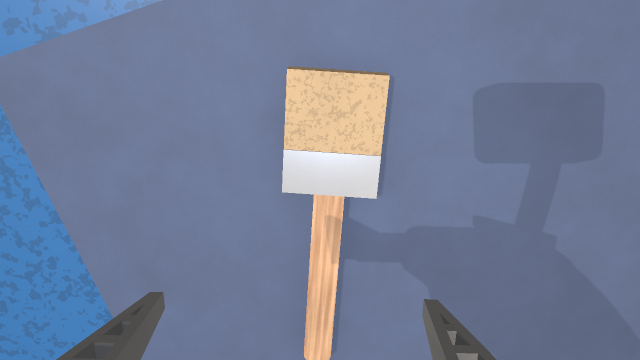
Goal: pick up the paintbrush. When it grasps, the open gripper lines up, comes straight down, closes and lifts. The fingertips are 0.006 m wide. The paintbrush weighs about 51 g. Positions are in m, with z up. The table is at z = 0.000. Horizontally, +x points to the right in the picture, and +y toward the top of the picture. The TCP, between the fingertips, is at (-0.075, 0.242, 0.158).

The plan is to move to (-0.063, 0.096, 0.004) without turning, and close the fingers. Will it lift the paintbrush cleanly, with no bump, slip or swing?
No
